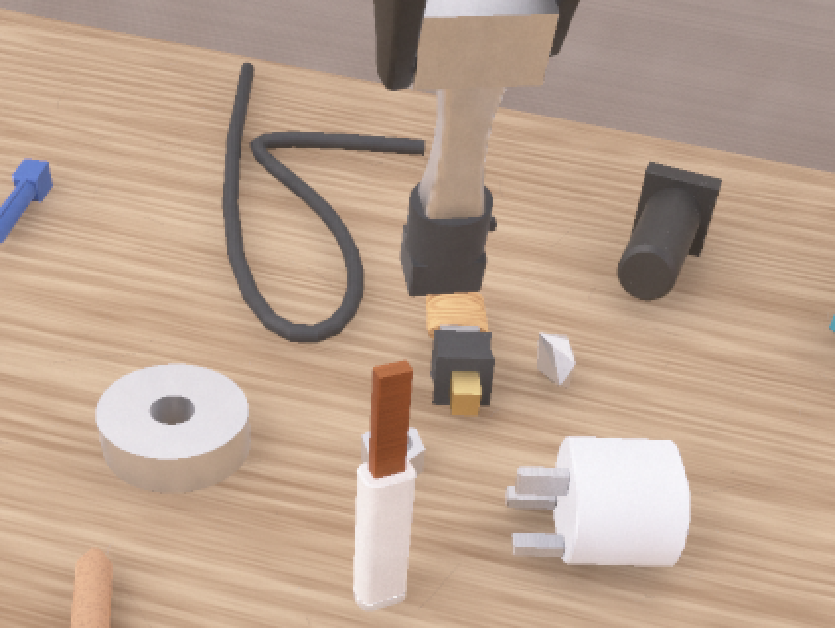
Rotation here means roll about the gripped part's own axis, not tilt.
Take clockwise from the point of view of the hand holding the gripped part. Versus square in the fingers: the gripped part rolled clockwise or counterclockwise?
Clockwise
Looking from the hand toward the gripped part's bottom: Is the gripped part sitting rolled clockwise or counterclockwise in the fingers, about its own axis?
Clockwise
